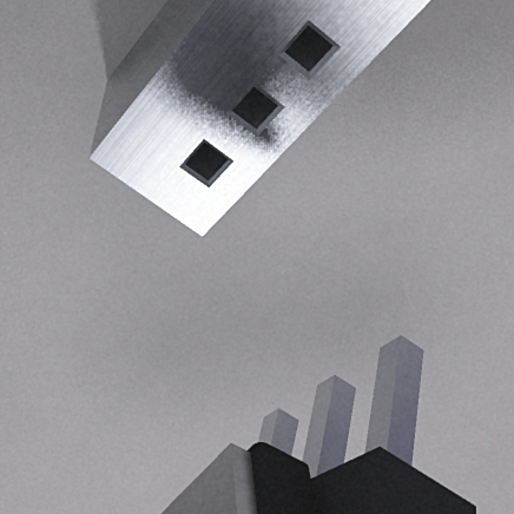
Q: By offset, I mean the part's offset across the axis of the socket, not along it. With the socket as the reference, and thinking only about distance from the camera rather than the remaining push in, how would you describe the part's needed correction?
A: Closer to the camera
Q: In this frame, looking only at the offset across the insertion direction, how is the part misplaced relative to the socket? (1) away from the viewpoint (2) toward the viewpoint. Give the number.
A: 1
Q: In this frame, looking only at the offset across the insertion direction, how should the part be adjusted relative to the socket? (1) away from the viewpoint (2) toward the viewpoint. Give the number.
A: 2
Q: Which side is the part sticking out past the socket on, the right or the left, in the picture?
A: right
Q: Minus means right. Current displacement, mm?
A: -6 mm
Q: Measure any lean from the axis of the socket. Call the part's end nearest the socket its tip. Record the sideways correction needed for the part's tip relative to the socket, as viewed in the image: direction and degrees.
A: Left, 15°
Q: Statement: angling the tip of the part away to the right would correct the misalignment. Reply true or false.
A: false
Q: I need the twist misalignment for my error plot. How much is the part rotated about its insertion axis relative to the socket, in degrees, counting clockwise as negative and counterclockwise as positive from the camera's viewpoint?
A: 4°
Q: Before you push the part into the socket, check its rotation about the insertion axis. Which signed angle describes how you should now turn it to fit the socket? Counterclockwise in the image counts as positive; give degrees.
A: -4°
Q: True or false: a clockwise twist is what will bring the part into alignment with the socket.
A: True
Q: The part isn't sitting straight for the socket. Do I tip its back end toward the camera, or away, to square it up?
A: Toward
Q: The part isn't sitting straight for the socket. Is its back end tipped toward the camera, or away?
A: Away
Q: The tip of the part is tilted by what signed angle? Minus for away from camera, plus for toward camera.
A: +8°
